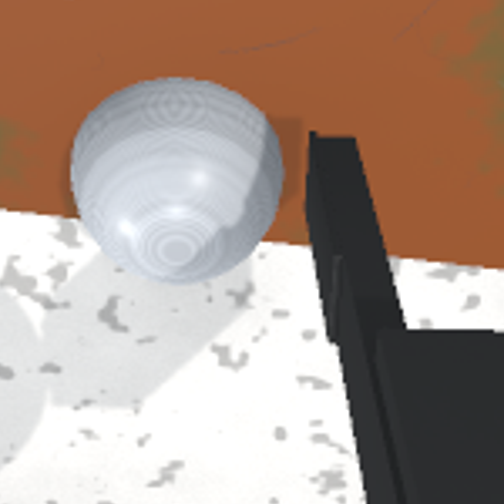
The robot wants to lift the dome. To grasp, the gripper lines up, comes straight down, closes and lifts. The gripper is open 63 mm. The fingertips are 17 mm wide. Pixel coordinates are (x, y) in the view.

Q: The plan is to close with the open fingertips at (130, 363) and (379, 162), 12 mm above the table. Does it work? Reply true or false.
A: false
